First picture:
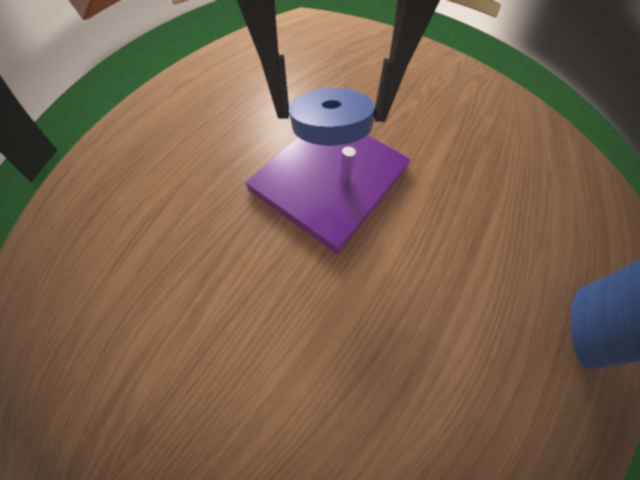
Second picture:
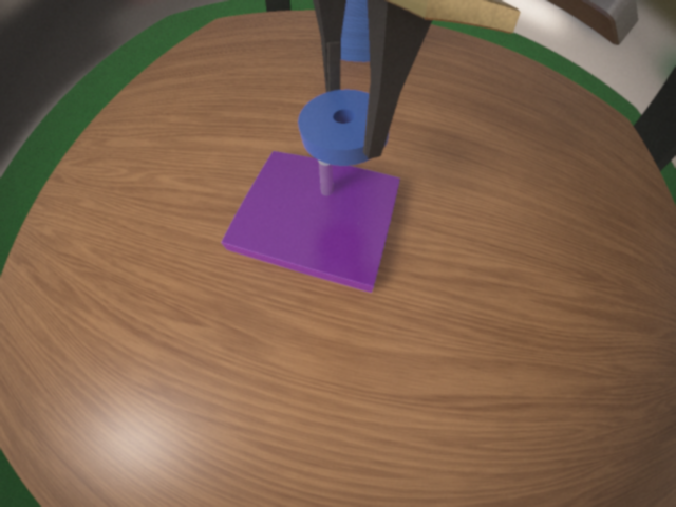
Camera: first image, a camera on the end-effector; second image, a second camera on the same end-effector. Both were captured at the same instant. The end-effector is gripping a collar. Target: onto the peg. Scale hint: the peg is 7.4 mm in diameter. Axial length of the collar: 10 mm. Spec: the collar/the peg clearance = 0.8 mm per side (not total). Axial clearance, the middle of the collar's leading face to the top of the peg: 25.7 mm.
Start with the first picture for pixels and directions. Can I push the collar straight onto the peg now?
No. Swing the collar's back end 5 deg right and 6 deg toward the camera, pivoting on its bottom. Move the collar 10 mm right and 7 mm away from the camera. Then slide it straight on.
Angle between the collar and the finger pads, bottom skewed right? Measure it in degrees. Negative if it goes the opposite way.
5
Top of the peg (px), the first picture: (349, 151)
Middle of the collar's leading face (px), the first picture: (332, 122)
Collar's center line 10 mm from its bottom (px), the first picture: (331, 104)
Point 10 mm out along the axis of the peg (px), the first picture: (350, 138)
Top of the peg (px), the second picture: (325, 160)
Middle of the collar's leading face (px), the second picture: (345, 132)
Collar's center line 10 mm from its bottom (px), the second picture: (343, 116)
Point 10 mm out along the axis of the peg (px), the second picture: (325, 146)
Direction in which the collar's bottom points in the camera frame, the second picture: [0.08, 0.30, 0.95]
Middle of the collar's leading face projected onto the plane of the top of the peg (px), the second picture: (344, 170)
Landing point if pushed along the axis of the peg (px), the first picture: (330, 158)
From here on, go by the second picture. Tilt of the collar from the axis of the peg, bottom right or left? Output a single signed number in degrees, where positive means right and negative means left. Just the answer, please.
5
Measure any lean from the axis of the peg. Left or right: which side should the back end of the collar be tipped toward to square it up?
Right
